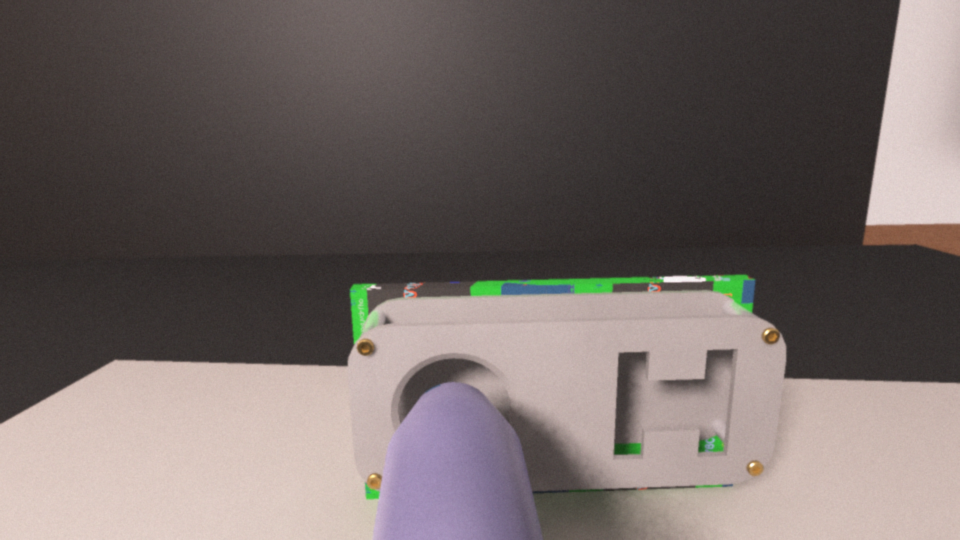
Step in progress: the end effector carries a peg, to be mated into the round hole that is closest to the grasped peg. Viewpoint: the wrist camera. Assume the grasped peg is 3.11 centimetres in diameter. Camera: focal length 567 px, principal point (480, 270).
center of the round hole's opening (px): (454, 412)
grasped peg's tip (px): (453, 418)
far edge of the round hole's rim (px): (453, 462)
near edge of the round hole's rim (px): (455, 359)
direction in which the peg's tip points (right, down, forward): [-0.06, -0.28, 0.96]
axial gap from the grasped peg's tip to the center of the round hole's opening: 12 mm
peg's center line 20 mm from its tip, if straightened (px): (452, 463)
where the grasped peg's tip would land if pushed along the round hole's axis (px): (453, 397)

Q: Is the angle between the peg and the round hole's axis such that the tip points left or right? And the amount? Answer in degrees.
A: 2° left

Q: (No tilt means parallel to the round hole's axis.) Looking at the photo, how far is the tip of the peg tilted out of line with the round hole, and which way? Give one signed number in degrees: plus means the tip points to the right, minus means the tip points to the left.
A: -2°

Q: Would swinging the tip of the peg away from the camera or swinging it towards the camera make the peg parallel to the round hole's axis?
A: away

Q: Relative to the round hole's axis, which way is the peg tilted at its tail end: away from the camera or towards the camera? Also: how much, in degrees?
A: 2° away

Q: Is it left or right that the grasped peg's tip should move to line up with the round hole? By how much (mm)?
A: 0 mm

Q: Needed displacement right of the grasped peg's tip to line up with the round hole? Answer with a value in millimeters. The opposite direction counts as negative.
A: 0

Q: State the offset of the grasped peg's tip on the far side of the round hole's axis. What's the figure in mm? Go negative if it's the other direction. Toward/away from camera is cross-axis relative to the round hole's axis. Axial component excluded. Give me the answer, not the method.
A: -5

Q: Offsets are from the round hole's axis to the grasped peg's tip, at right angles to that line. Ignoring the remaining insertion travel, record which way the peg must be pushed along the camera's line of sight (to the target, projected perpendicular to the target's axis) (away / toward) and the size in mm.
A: Away, 5 mm
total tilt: 3°
